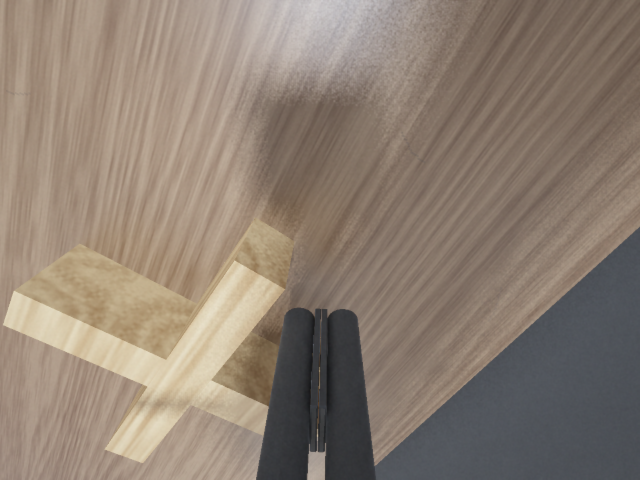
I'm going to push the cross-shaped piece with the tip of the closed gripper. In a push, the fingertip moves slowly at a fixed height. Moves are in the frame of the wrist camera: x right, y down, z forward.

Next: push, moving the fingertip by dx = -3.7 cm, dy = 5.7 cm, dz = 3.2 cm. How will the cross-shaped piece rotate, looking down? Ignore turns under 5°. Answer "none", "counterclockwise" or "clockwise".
clockwise

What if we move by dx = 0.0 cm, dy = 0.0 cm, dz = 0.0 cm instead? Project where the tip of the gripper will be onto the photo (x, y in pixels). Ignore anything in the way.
(320, 329)

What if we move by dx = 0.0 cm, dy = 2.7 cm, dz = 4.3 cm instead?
(320, 360)

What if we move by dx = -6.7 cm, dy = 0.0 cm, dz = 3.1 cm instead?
(175, 311)

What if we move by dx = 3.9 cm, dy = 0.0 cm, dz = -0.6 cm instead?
(432, 333)

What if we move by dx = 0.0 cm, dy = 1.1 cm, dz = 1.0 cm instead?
(320, 351)
